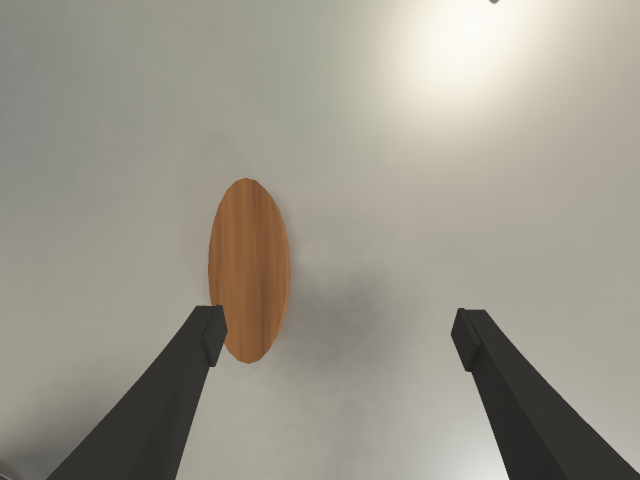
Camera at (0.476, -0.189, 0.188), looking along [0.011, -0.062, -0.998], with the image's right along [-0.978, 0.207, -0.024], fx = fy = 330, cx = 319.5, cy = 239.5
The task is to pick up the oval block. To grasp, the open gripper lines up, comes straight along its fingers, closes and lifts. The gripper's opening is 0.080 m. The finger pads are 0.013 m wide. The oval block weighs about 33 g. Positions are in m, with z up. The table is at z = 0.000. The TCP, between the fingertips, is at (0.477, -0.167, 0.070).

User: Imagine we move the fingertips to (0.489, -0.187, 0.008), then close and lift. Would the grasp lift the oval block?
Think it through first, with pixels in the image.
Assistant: Open fingertips: (231, 265) and (379, 266)
Their height above the table: 0.008 m
Way in: a finger hits the oval block at (225, 291).
Answer: No

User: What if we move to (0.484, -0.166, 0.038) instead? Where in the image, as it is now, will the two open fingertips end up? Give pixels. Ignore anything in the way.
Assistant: (232, 310) and (410, 312)

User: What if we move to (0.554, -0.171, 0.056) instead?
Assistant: (48, 340) and (246, 343)
